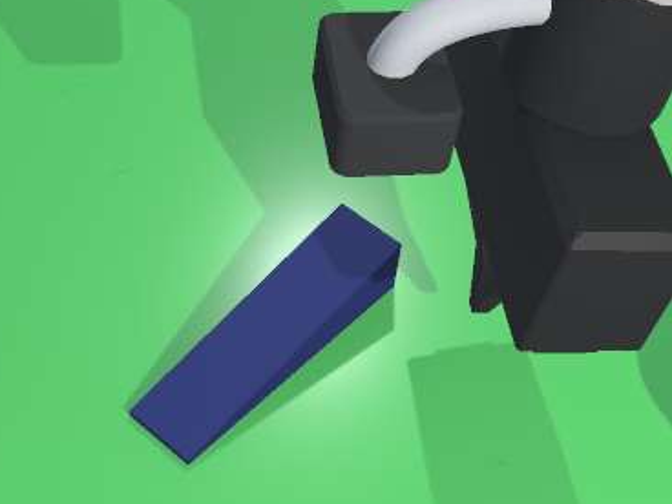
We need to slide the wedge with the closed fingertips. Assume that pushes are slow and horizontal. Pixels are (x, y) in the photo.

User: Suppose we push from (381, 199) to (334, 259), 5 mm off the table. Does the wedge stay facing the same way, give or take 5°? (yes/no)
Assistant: yes
